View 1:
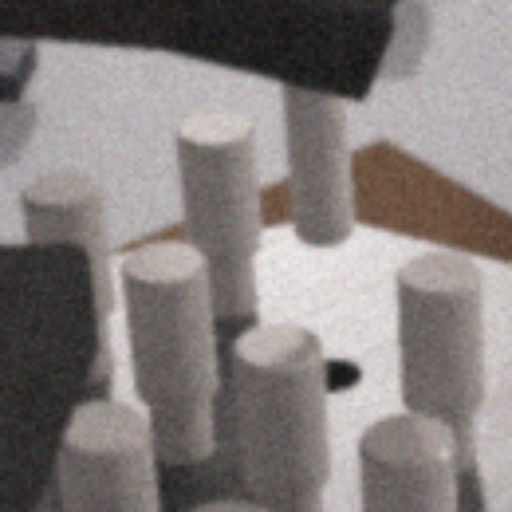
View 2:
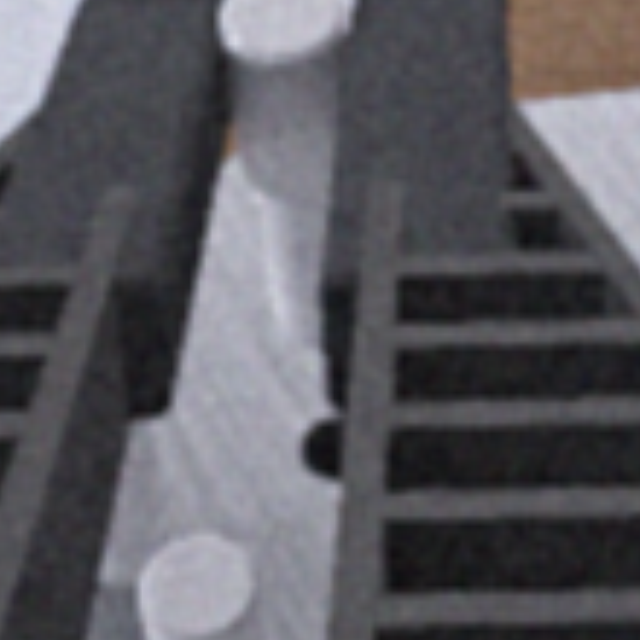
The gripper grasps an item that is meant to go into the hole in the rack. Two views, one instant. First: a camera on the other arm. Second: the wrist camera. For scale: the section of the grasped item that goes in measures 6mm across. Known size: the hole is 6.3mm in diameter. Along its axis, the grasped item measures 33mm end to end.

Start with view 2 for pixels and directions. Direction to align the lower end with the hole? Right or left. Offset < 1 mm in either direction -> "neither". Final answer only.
neither
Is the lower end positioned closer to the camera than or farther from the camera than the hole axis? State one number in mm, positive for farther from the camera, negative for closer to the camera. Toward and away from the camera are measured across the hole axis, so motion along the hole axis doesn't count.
0.3
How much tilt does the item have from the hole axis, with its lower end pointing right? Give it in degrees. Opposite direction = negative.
0
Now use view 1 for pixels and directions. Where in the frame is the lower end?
(324, 234)
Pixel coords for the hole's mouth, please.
(332, 375)
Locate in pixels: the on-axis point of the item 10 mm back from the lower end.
(317, 146)
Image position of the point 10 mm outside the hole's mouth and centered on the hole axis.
(326, 293)
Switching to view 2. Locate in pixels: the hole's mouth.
(338, 448)
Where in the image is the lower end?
(316, 320)
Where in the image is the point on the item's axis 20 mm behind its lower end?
(297, 145)
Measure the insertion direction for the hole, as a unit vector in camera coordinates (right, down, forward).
[0.04, 0.67, 0.74]
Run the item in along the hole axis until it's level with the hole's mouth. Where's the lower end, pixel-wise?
(331, 446)
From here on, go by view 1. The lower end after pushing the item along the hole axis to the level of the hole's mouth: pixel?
(333, 371)
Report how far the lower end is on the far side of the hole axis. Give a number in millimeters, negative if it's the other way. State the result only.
0.6
